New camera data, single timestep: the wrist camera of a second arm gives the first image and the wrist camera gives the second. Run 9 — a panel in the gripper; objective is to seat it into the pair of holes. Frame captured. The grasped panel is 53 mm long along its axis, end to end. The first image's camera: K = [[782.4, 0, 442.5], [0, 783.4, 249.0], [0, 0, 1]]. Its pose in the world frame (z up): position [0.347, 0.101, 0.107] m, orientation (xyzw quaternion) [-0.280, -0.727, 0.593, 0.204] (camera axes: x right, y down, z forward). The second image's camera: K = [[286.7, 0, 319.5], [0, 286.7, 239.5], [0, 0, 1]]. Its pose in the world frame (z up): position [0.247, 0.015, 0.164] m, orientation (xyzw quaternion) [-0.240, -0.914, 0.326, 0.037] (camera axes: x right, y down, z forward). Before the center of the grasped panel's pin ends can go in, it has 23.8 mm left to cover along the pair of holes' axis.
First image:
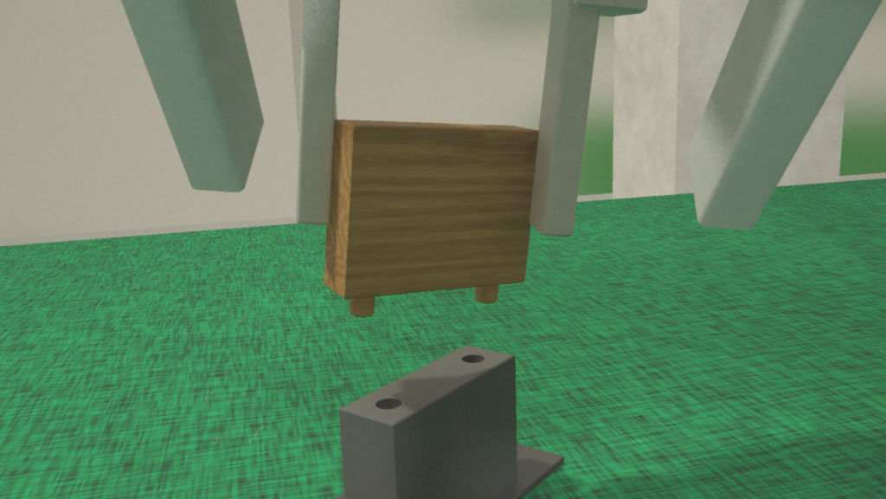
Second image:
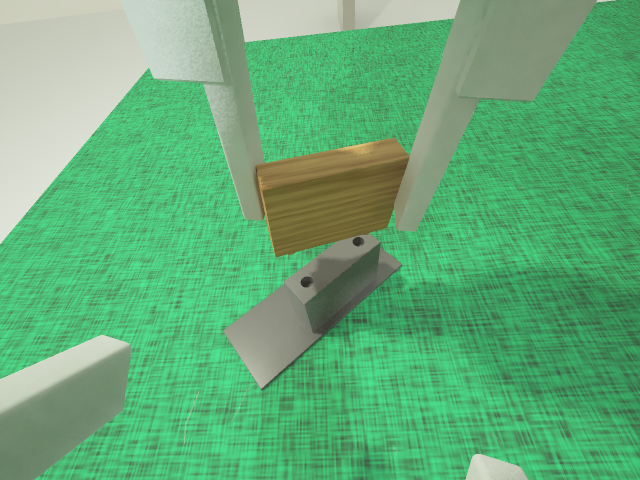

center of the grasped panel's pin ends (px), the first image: [426, 307]
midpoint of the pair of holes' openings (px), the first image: [433, 379]
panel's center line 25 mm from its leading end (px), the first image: [433, 224]
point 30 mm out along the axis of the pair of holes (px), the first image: [430, 284]
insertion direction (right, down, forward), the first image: [0.04, 0.98, 0.21]
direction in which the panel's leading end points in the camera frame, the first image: [-0.08, 0.97, 0.23]
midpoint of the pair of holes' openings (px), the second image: [333, 260]
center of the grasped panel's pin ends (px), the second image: [328, 240]
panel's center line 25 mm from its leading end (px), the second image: [330, 209]
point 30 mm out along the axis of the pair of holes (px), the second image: [330, 229]
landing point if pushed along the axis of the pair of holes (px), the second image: [331, 264]
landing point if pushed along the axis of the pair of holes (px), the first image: [429, 383]

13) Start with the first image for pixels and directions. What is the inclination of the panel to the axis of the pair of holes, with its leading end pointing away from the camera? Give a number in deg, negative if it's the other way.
1

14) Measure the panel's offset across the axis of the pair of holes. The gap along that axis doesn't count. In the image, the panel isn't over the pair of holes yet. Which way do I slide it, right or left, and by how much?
Right, 1.3 mm

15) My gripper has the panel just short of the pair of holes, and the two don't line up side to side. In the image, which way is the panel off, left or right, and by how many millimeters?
Left, 1.3 mm

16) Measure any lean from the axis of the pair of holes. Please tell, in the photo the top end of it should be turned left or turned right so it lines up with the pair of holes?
left

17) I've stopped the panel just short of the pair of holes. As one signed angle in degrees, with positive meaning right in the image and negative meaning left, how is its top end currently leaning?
7°

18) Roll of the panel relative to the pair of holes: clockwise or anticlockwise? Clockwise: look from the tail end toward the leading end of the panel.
clockwise

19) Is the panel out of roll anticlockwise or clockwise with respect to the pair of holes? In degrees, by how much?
22° clockwise

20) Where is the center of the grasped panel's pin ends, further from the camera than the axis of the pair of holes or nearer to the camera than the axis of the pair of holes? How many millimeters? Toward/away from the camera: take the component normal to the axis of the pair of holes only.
2.5 mm nearer

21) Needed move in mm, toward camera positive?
-2.5 mm

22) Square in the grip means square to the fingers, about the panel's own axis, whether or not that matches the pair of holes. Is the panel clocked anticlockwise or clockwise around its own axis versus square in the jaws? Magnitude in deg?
23° anticlockwise
